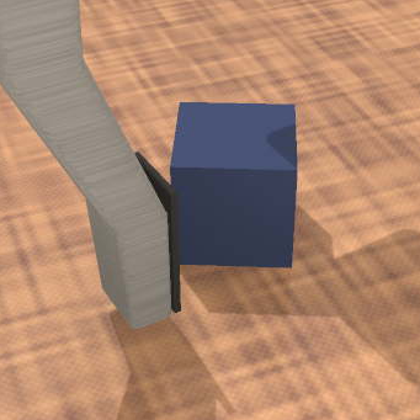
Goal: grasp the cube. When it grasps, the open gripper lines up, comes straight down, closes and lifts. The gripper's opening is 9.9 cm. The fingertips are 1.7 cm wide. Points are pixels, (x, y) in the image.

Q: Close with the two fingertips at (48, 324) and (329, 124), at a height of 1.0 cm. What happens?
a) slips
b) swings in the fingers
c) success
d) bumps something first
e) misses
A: c
